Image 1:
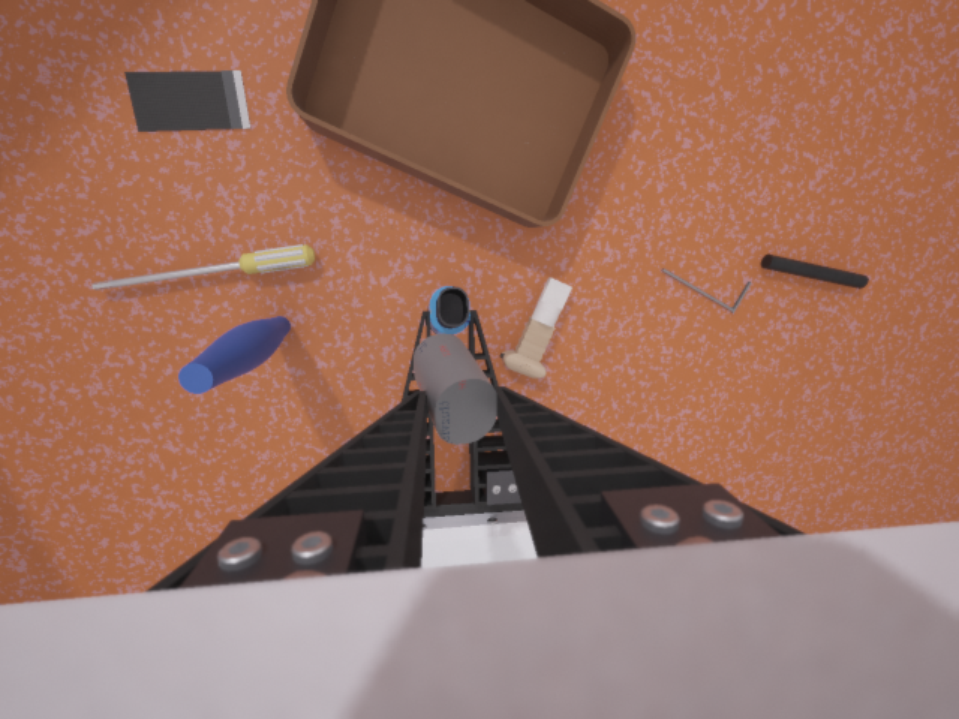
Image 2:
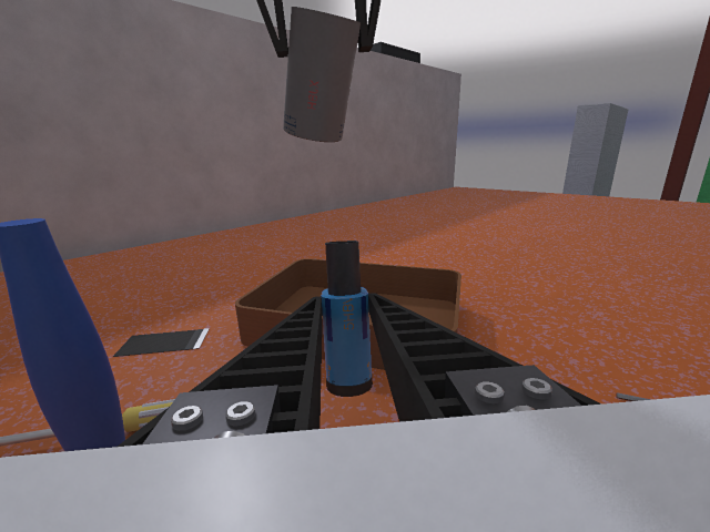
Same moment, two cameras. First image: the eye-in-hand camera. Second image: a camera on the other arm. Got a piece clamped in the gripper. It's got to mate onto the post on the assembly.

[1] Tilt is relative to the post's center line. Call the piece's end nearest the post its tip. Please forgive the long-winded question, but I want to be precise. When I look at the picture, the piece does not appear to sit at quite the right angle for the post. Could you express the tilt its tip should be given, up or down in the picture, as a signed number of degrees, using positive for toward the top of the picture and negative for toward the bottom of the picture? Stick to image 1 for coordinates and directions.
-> -25.6°

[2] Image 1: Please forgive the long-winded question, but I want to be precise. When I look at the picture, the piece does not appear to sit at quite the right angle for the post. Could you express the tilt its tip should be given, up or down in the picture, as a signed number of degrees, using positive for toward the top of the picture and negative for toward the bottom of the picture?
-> -25.6°

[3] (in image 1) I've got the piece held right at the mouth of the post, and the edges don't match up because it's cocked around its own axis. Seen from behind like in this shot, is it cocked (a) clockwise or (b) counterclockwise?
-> b

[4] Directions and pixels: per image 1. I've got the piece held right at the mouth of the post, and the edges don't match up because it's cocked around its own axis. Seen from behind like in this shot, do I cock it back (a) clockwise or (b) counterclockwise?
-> a

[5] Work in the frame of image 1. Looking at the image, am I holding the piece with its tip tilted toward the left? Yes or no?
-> Yes

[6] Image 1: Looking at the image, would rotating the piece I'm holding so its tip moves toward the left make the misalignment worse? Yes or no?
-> Yes

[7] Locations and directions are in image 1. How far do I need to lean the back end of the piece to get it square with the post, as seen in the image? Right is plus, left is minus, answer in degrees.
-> -11.9°

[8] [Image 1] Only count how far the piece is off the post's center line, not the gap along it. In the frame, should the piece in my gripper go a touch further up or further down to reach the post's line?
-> up

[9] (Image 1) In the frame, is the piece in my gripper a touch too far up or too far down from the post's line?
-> down

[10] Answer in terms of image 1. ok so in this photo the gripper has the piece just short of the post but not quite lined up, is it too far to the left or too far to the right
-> too far to the left
